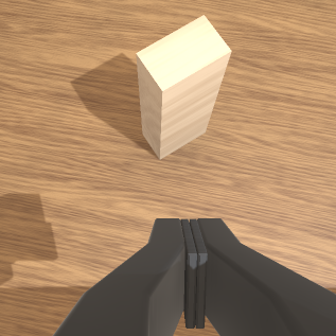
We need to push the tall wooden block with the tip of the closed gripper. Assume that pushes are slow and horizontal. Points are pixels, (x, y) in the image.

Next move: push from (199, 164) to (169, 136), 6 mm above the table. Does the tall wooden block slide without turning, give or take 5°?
No.
